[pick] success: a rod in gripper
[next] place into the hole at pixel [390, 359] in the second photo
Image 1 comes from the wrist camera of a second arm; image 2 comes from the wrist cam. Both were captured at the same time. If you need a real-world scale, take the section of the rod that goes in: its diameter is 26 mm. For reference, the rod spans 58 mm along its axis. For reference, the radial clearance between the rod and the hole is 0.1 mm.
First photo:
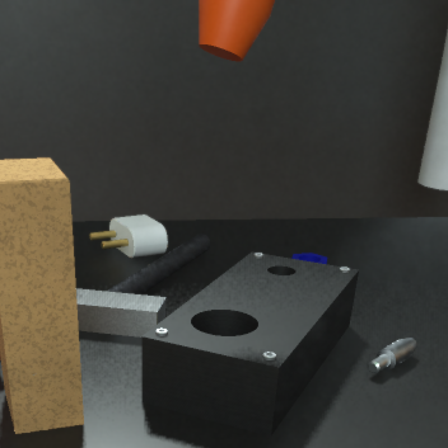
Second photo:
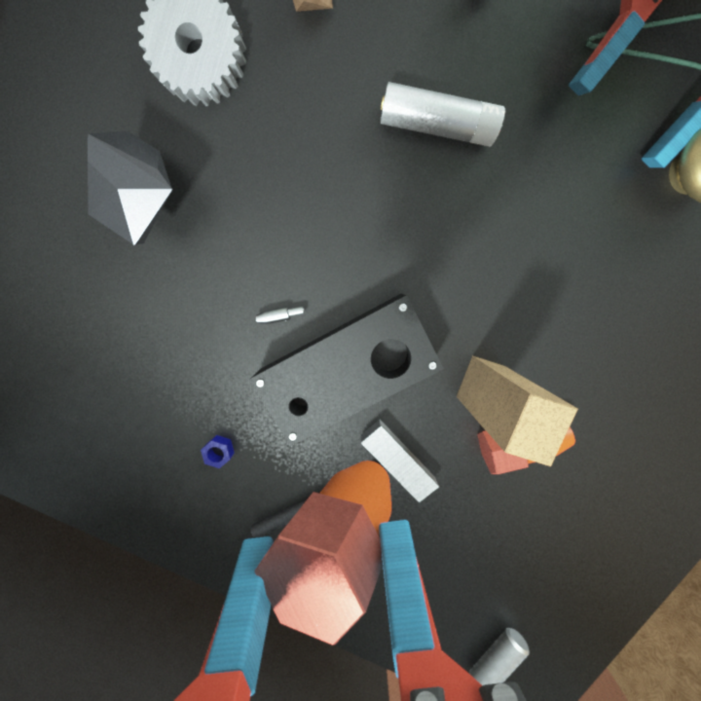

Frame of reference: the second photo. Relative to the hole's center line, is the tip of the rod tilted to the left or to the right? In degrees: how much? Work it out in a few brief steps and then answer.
Tip at (370, 478)
50 mm back along its center line: (318, 569)
If it were straight, that would be at (378, 576)
The difference has a component of 59.0 px to the left
At about 3.47 px/mm, that's 59.0 / 3.47 = 17.0 mm
Its rear end leans asin(17.0 / 50) = 20° that way, so its tip points to the right
Final answer: Right, 20°

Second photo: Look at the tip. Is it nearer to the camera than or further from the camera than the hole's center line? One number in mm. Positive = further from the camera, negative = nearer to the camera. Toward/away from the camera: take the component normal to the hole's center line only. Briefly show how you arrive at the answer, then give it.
The second photo: tip at (370, 478), hole at (390, 359)
The first photo: tip at (220, 52), hole at (224, 322)
Let g be the gap along the axis, d the offset away from the second photo's camera, and s the offset to the right in the second photo
s ≈ -23.6 mm
In the second photo it looks 41.9 mm out along the axis: 0.24 g + 0.95 d + 0.2 s = 41.9
In the first photo it looks 94.3 mm out along the axis: 0.92 g + 0.23 d - 0.31 s = 94.3
Solving: g = 87.8 mm, d = 26.9 mm
Final answer: 26.9

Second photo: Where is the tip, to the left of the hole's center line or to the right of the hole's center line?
Left
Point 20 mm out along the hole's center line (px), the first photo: (227, 271)
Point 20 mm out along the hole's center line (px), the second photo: (394, 366)
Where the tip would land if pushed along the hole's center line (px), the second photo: (364, 405)
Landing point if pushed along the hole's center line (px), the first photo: (208, 289)
